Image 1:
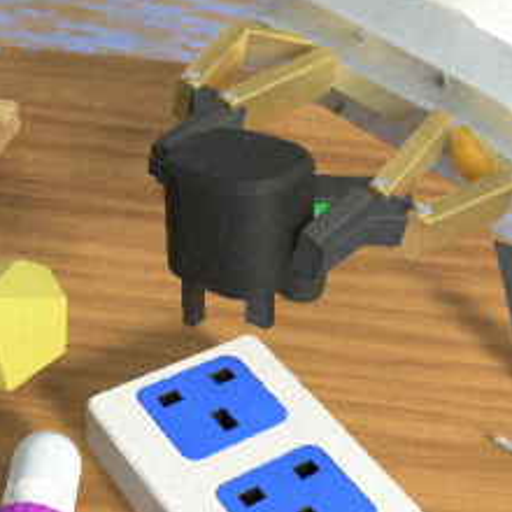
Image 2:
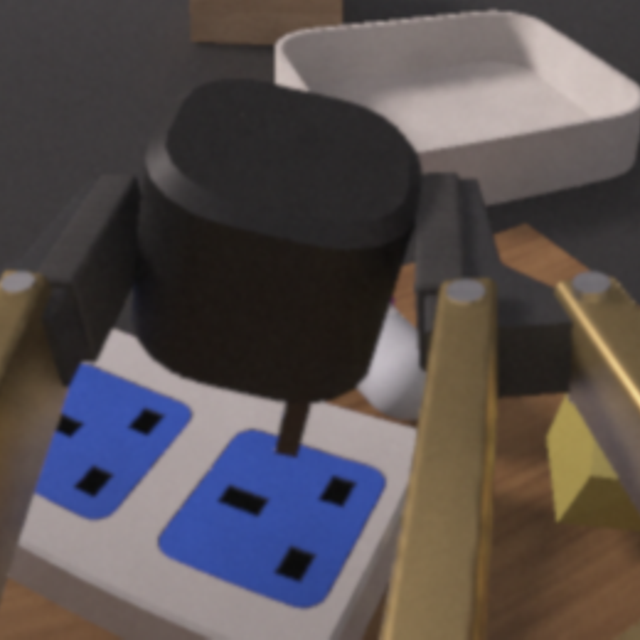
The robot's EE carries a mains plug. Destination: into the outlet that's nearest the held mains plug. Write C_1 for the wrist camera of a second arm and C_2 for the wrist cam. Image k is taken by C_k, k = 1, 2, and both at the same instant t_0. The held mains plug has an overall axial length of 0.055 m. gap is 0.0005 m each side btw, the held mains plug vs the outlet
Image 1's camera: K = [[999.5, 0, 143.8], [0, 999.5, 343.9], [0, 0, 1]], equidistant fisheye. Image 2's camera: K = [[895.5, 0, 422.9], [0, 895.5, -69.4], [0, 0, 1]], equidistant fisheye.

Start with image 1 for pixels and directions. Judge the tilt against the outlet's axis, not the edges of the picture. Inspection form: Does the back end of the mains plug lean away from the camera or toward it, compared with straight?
The back end leans 9° away from the camera.
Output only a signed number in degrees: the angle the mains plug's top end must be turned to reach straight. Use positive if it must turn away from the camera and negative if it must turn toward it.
-9
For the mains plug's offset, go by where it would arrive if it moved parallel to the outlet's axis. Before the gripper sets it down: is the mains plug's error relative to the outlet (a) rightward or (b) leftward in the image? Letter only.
a
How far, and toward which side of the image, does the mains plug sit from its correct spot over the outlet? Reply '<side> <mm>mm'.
right 4.6mm
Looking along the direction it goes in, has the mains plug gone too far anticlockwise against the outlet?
Yes
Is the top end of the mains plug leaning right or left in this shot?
Left.
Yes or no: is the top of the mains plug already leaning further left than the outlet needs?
yes
